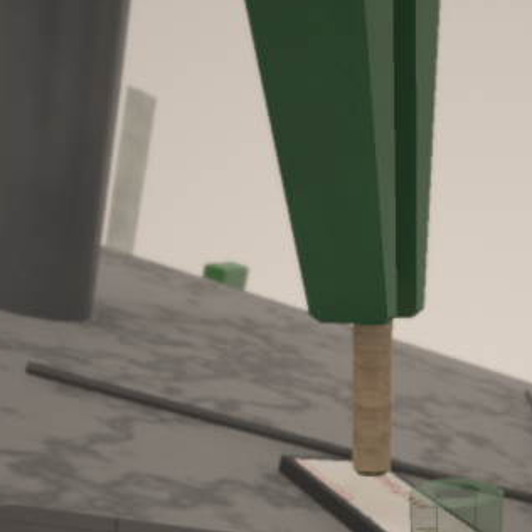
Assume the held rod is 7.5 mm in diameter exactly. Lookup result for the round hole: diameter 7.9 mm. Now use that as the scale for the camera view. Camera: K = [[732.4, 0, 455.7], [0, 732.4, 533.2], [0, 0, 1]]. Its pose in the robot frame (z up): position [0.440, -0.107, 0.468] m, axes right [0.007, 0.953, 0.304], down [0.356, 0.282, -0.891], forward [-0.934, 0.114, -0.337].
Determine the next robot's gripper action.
Tilt the held rod's rear end 3° to the left and 6° toward the viewer, pivoting on its leading end. Move the held rod 1.63 cm to the right and 0.75 cm toward the viewer. Then push it straight in.
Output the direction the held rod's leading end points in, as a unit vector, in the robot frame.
[0.11, 0.27, -0.96]
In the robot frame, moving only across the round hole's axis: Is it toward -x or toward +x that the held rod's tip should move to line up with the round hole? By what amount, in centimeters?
+x, 0.66 cm
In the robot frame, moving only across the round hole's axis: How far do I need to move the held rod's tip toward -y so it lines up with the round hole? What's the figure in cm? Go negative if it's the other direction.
-1.58
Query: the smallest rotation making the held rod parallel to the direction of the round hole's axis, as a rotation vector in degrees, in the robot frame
[3, 6, 2]
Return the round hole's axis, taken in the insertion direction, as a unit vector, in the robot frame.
[0.00, 0.31, -0.95]
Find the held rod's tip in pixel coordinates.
(371, 474)
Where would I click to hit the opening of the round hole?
(455, 490)
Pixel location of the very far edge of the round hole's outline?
(454, 484)
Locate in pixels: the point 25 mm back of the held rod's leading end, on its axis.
(372, 344)
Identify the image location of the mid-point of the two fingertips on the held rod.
(368, 319)
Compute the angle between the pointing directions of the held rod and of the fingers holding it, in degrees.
9°
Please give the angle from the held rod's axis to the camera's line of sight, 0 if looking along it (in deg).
80°
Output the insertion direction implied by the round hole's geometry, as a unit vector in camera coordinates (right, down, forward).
[0.01, 0.93, 0.36]
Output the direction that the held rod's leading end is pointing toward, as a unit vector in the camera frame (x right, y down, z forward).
[-0.04, 0.97, 0.25]
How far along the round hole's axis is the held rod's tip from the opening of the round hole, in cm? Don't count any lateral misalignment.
0.15 cm
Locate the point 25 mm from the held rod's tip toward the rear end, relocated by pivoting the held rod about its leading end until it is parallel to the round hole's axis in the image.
(364, 344)
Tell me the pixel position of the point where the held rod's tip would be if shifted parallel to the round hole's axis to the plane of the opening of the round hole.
(371, 481)
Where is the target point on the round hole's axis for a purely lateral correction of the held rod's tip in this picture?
(455, 483)
